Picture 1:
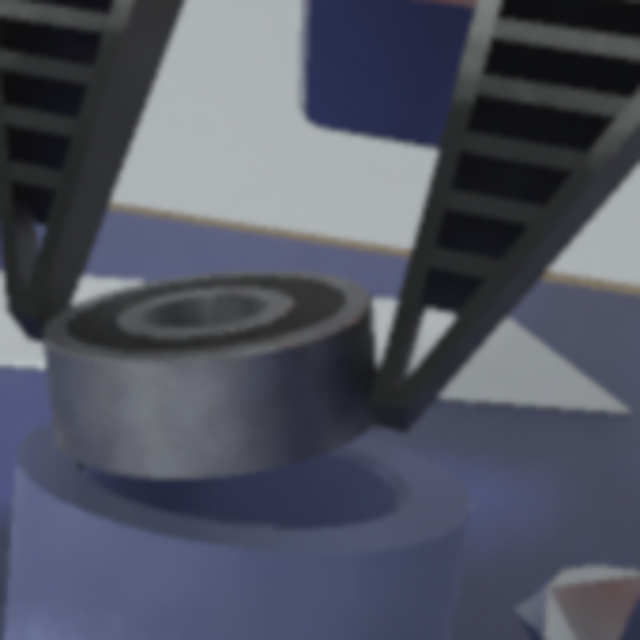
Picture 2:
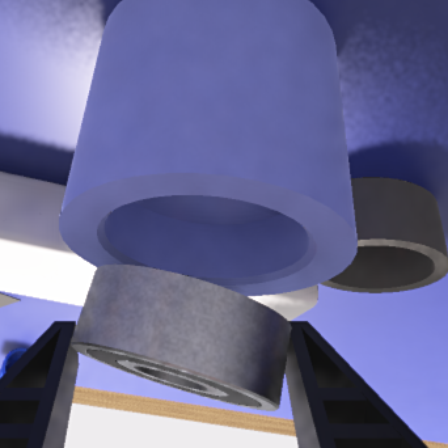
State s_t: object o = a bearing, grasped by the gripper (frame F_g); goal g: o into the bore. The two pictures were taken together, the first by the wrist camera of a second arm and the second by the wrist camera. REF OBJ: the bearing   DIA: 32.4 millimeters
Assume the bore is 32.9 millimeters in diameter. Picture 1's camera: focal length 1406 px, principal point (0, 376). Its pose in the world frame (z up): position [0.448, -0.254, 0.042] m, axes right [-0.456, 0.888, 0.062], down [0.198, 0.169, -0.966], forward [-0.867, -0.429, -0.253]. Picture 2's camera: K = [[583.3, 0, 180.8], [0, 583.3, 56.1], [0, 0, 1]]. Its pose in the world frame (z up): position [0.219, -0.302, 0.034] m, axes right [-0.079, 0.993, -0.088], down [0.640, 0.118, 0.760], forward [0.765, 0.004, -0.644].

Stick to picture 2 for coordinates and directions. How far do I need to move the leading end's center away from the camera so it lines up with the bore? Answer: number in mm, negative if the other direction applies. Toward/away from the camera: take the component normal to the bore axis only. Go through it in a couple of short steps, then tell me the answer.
Picture 2: leading end at (190, 302), bore at (204, 246)
Picture 1: leading end at (215, 417), bore at (239, 468)
Let g be the gap along the axis, d the offset away from picture 2's camera, and s the offset to the right in picture 2
s ≈ -1.7 mm
In picture 2 it looks 8.7 mm out along the axis: 0.92 g + 0.38 d = 8.7
In picture 1 it looks 4.8 mm out along the axis: 0.95 g - 0.29 d - 0.06 s = 4.8
Solving: g = 6.9 mm, d = 6.3 mm
Final answer: -6.3
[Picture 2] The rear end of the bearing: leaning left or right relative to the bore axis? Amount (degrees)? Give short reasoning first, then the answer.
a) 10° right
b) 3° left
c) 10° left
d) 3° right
Leading end at (190, 302)
10 mm back along its center line: (173, 369)
If it were straight, that would be at (185, 370)
The difference has a component of 11.6 px left
At about 6.65 px/mm, that's 11.6 / 6.65 = 1.7 mm
Its rear end leans asin(1.7 / 10) = 10° that way, so its leading end points right
Final answer: c
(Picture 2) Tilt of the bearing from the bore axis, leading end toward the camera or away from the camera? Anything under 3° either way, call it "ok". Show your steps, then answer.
If it were straight, the bearing would be seen about 73° from end-on
It's seen about 79° from end-on
Its rear end leans 79 - 73 = 6° away from the camera, so its leading end points toward the camera
Final answer: toward
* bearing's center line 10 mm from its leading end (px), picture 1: (205, 322)
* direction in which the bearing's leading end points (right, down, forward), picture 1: [0.14, 0.95, 0.28]
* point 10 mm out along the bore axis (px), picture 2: (200, 311)
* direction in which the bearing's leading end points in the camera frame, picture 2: [0.26, -0.80, 0.54]
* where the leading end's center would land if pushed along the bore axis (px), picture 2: (193, 260)
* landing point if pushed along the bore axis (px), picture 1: (208, 482)
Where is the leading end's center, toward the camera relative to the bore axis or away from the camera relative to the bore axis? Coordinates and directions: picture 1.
toward
